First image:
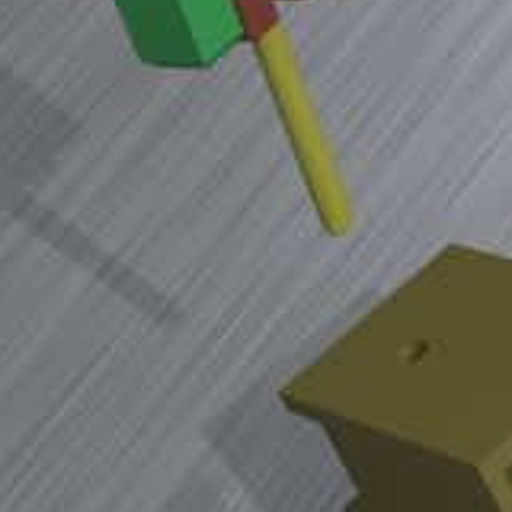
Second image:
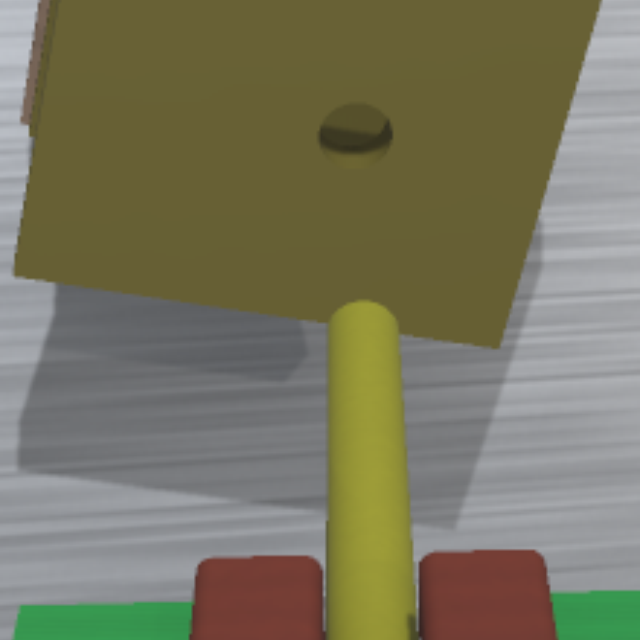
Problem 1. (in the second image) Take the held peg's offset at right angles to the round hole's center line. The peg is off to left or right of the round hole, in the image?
Left
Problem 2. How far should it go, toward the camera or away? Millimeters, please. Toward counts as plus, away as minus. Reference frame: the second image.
+2.8 mm
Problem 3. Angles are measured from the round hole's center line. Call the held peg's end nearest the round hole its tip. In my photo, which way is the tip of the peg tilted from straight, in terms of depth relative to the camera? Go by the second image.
Away from the camera
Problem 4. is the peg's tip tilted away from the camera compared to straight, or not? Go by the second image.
yes
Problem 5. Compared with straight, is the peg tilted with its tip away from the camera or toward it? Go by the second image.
It's tilted with its tip away from the camera.
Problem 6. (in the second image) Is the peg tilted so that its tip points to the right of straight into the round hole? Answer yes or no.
yes
